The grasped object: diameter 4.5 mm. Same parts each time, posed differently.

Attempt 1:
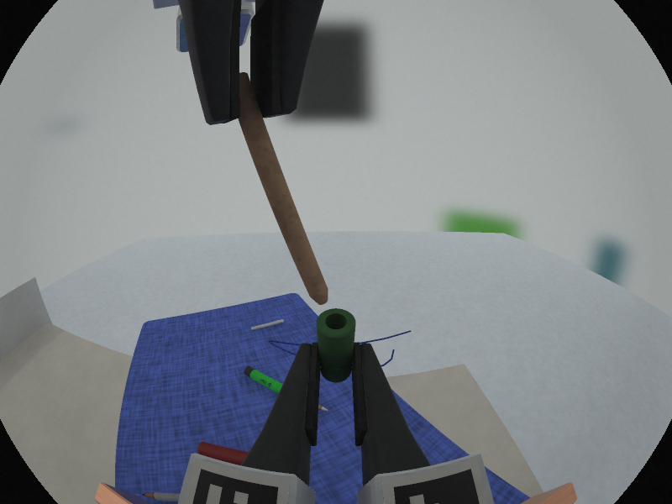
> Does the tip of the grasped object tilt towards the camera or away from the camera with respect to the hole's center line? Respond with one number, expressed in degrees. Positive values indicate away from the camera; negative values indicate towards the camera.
-8
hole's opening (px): [335, 321]
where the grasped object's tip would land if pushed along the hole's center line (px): [323, 315]
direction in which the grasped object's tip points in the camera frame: [0.31, 0.87, 0.39]

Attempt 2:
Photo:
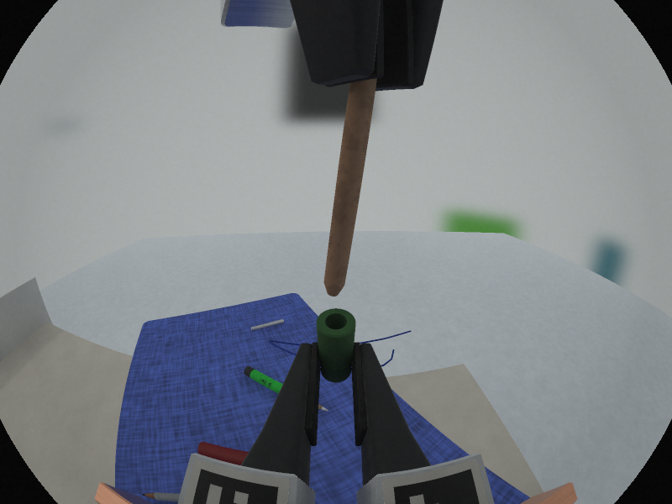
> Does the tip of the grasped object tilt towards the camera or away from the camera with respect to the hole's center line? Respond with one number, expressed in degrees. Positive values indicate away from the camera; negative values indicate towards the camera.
-6
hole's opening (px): [335, 321]
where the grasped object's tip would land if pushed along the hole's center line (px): [333, 318]
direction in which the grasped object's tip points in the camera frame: [-0.13, 0.89, 0.43]

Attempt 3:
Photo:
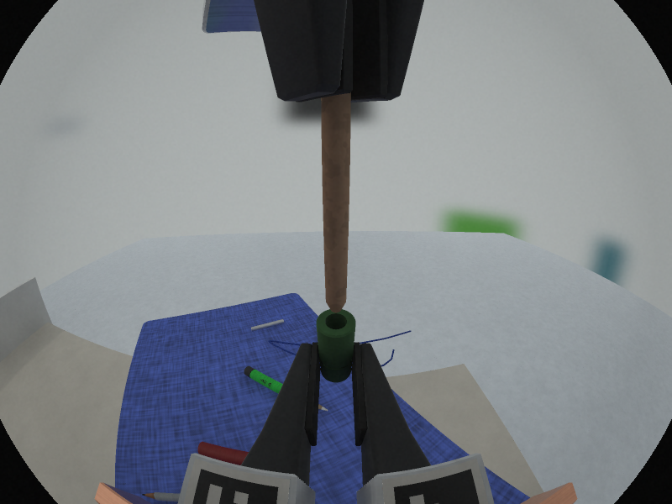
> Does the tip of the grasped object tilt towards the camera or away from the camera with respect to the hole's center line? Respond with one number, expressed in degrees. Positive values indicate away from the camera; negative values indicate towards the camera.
0
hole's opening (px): [335, 321]
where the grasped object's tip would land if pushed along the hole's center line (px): [335, 321]
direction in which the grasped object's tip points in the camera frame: [0.00, 0.85, 0.52]

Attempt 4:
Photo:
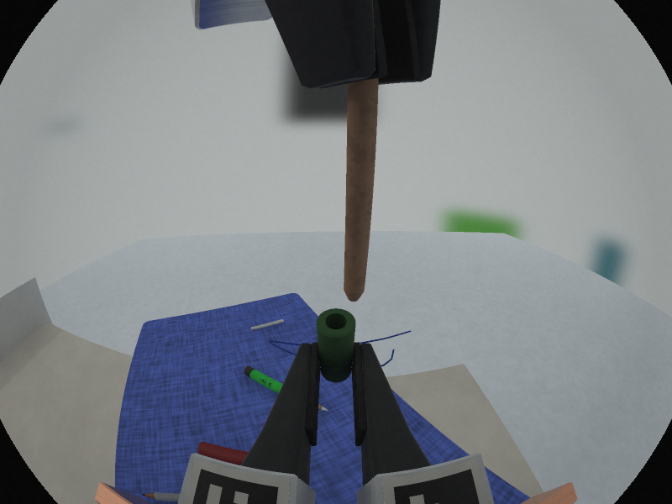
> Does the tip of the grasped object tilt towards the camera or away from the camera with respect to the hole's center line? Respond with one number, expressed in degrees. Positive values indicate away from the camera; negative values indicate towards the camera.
3
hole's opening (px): [335, 321]
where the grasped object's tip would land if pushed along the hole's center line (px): [352, 318]
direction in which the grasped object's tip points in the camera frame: [0.00, 0.83, 0.56]

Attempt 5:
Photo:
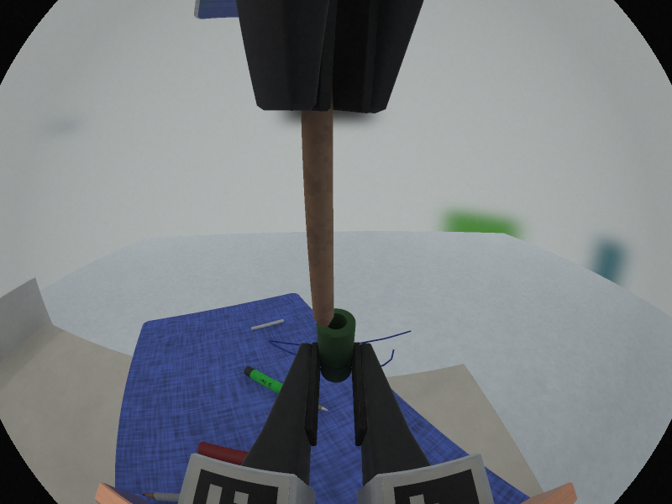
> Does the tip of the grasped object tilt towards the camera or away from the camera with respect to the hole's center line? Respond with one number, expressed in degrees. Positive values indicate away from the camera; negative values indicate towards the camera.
0
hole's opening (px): [335, 321]
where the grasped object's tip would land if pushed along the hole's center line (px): [324, 329]
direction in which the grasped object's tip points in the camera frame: [0.00, 0.85, 0.52]

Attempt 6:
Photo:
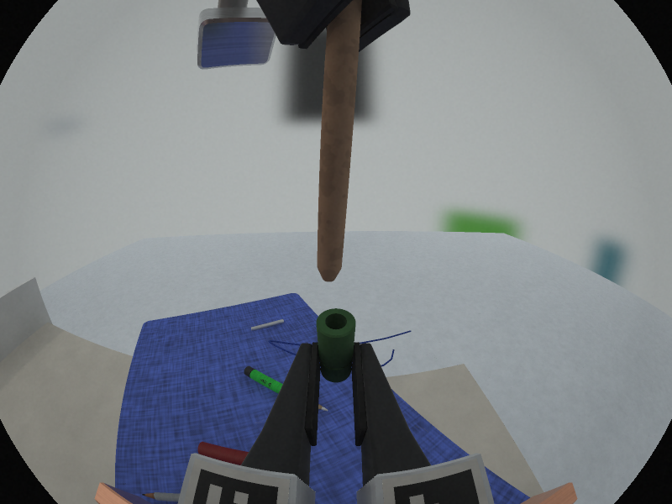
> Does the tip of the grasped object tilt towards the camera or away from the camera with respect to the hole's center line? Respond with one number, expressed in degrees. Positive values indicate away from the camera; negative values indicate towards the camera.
1
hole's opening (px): [335, 321]
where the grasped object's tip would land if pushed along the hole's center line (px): [330, 329]
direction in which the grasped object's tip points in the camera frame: [-0.06, 0.84, 0.54]

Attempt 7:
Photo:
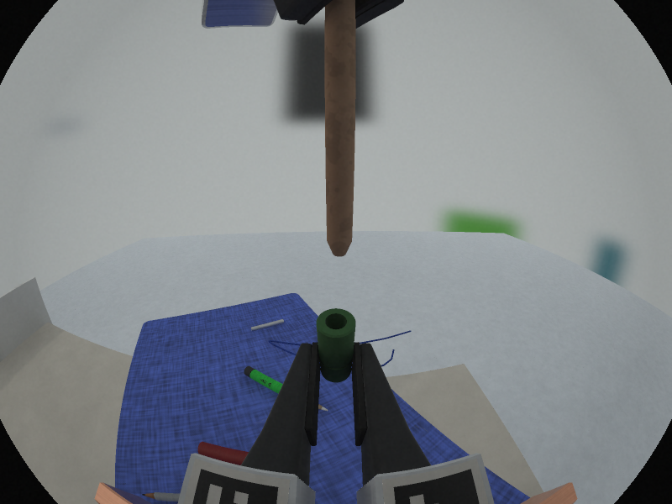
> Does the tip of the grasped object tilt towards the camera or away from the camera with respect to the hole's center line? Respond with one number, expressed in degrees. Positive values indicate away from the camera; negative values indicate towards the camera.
0
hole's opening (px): [335, 321]
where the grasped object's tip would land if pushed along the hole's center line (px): [338, 324]
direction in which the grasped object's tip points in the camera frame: [0.00, 0.85, 0.52]
